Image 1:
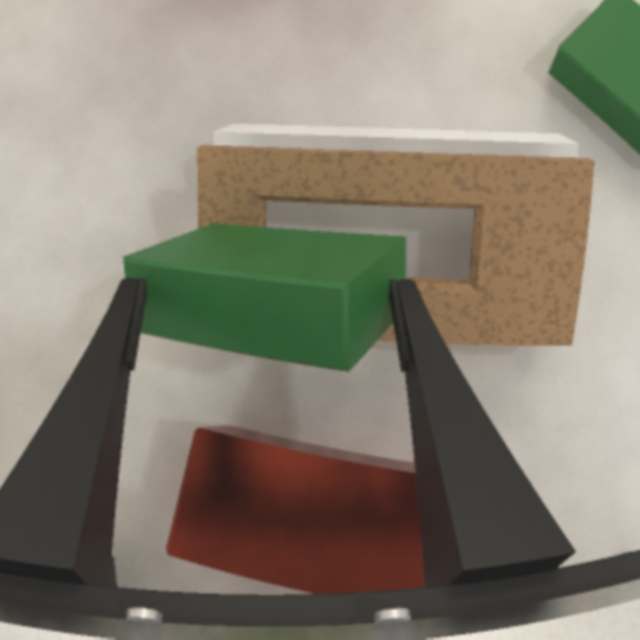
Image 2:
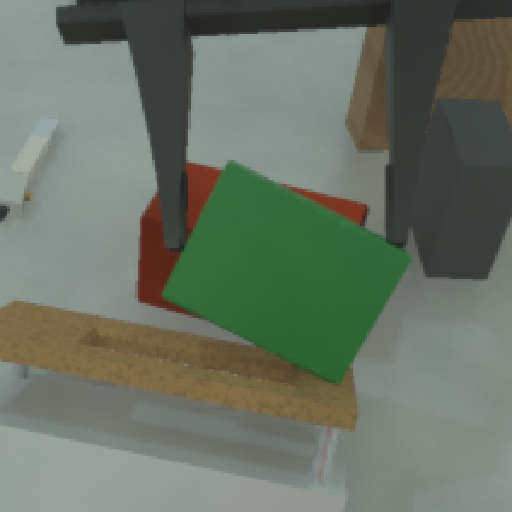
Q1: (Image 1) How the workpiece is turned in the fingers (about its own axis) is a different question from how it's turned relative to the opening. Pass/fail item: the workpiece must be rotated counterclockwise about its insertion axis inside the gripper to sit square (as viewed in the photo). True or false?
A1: False

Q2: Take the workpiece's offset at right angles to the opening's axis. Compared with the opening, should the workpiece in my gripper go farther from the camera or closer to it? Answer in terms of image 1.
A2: It should go closer to the camera.

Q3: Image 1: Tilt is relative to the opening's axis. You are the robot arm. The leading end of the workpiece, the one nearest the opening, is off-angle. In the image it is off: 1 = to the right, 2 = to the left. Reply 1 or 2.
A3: 1

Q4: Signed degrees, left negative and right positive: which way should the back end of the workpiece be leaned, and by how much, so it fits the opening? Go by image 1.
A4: +16.6°

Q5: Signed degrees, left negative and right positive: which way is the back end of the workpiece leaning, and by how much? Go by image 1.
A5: -16.6°

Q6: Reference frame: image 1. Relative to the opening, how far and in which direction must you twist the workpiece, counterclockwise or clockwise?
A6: Twist it 3.7° clockwise.

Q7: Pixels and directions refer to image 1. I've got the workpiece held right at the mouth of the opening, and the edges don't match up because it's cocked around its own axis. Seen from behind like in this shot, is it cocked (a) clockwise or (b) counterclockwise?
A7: b

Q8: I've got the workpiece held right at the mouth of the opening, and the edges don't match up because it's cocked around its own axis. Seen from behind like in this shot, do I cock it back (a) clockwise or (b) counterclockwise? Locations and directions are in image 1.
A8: a

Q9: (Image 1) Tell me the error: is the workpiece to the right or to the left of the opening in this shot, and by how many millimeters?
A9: To the left, 13 millimeters
